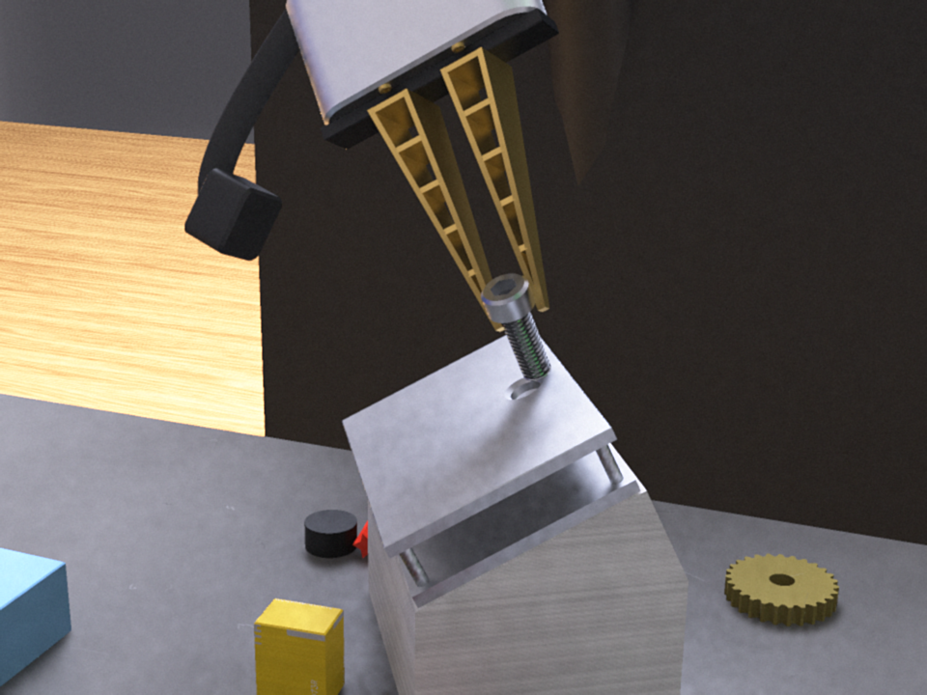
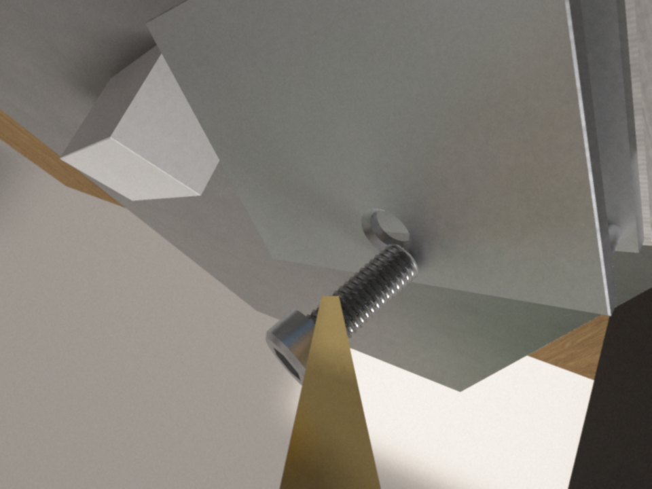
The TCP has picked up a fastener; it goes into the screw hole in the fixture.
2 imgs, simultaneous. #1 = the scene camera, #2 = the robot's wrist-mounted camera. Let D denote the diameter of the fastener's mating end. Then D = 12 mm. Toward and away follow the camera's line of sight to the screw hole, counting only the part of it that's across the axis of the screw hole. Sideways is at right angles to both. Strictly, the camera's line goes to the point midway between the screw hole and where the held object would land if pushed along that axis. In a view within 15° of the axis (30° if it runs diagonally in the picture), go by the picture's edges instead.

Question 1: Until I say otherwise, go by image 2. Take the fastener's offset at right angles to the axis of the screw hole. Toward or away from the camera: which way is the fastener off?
Away from the camera

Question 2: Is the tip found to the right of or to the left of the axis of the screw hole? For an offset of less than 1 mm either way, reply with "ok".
right

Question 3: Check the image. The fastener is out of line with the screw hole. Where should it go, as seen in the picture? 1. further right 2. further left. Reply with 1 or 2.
2

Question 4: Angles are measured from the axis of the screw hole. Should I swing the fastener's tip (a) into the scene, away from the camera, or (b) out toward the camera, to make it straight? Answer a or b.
a

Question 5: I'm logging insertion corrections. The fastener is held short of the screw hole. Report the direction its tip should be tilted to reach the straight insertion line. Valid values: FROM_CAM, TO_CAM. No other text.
FROM_CAM

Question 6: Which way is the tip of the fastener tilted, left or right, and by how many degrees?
Right, 6 degrees

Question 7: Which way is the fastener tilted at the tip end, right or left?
Right
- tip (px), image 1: (537, 371)
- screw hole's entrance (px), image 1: (523, 387)
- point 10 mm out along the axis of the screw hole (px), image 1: (513, 365)
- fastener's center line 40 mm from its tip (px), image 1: (505, 291)
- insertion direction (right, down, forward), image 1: [0.42, 0.82, 0.38]
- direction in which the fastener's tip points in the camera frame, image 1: [0.33, 0.75, 0.57]
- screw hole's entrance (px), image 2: (385, 233)
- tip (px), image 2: (402, 259)
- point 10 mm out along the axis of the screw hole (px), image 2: (365, 255)
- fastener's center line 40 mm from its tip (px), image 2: (293, 358)
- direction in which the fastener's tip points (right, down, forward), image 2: [0.72, -0.59, 0.35]
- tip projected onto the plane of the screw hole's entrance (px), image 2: (405, 257)
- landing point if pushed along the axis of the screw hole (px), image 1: (538, 374)

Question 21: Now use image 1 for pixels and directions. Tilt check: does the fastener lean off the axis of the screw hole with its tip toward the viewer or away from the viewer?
away

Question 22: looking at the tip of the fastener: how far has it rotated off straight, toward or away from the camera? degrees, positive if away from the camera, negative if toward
+12°

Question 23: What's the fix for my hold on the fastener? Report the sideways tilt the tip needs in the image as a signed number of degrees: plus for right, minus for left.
3°

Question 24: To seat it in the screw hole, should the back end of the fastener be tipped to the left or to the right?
left
